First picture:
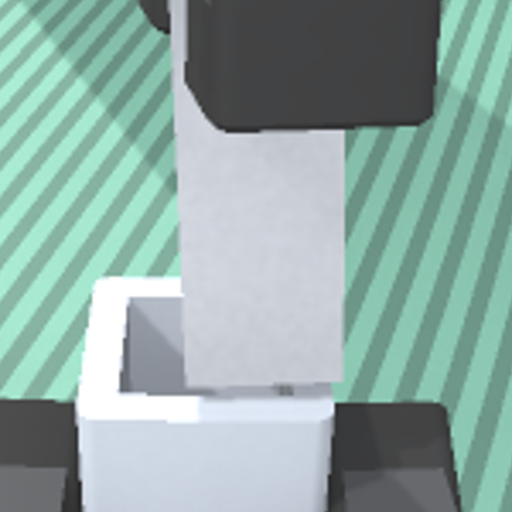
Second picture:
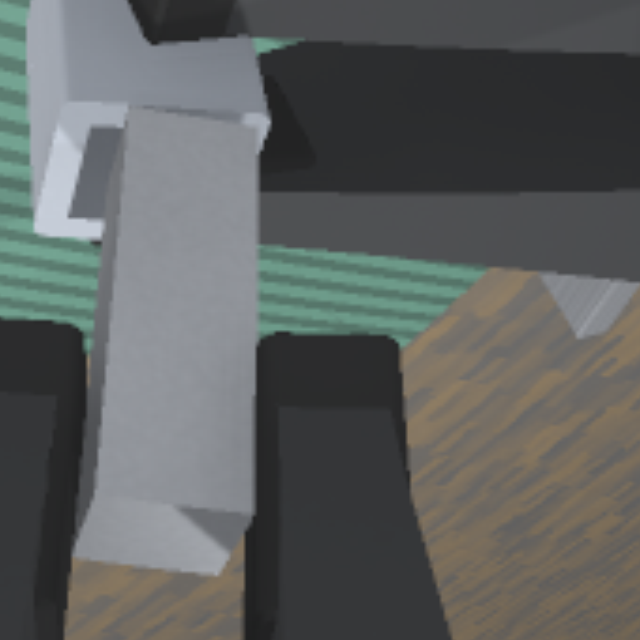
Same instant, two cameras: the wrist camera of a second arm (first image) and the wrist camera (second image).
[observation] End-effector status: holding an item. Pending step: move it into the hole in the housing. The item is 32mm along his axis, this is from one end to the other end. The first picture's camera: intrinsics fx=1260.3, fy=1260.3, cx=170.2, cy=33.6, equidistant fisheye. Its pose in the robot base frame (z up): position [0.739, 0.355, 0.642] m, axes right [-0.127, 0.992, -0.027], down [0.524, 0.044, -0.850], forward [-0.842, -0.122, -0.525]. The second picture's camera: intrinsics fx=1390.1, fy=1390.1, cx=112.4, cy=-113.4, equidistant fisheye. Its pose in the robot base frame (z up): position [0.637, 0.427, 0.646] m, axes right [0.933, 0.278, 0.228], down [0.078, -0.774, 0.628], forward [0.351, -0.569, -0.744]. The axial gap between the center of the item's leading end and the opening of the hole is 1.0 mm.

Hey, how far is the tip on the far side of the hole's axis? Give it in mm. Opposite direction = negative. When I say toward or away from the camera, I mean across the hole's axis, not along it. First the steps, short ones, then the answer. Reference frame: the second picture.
The second picture: tip at [180, 158], hole at [148, 177]
The first picture: tip at [260, 347], hole at [206, 344]
Let g be the gap along the axis, d the offset away from the second picture's camera, and s the offset to the right in the second picture
s ≈ 2.7 mm
In the second picture it looks -1.2 mm out along the axis: 0.76 g + 0.65 d - 0.01 s = -1.2
In the first picture it looks 3.7 mm across the axis (right is positive): -0.96 d + 0.29 s = 3.7
Solving: g = 1.1 mm, d = -3.0 mm
So: -3.0
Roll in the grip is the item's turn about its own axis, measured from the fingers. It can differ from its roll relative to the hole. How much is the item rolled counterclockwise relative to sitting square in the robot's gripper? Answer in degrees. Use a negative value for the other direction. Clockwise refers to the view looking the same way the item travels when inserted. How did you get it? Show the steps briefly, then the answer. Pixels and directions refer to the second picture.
Across its tip, its midline runs from [117, 148] to [242, 168]
Square in the fingers, that would run from [116, 155] to [244, 160]
So it's rolled about 10° clockwise
So: -10
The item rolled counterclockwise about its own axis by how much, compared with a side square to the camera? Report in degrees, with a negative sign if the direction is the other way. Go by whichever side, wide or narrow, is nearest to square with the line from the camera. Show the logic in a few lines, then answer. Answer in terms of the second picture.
Across its tip, its midline runs from [117, 148] to [242, 168]
Square to the camera, that would run from [116, 155] to [244, 160]
So it's rolled about 10° clockwise
So: -10
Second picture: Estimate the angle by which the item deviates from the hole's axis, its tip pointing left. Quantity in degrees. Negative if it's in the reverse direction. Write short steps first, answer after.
Tip at [180, 158]
30 mm back along its center line: [161, 506]
If it were straight, that would be at [229, 502]
The difference has a component of 67.9 px left
At about 15.69 px/mm, that's 67.9 / 15.69 = 4.3 mm
Its back end leans asin(4.3 / 30) = 8° that way, so its tip points right
So: -8
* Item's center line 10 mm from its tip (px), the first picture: [258, 210]
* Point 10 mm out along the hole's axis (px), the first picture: [207, 219]
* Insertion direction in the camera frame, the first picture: [0.01, 0.92, 0.38]
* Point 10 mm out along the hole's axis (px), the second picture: [160, 278]
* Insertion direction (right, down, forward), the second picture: [-0.07, -0.61, 0.79]
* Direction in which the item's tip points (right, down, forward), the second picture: [0.07, -0.62, 0.78]
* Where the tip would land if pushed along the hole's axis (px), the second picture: [179, 148]
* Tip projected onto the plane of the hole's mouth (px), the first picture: [260, 359]
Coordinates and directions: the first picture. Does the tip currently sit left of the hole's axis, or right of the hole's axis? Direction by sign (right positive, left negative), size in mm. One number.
3.7
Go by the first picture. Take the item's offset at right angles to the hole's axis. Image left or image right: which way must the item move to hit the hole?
Image left
